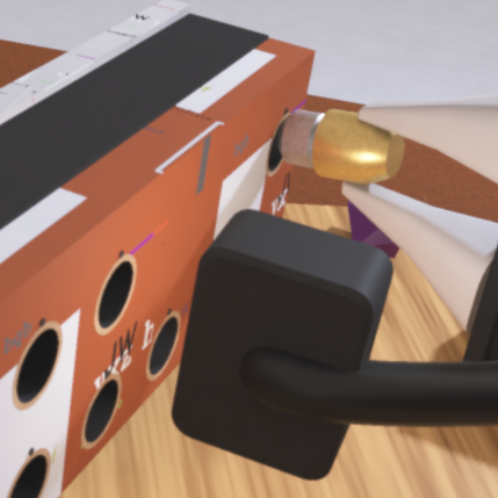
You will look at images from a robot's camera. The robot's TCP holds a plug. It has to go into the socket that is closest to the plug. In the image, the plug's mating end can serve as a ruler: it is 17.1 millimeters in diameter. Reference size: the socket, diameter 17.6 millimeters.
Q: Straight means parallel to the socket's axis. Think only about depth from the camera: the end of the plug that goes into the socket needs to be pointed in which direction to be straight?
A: Toward the camera
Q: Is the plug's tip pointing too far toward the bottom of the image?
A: Yes
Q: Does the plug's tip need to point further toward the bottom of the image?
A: No
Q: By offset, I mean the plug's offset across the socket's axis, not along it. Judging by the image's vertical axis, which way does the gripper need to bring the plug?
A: Down
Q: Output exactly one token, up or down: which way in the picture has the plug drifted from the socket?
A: up
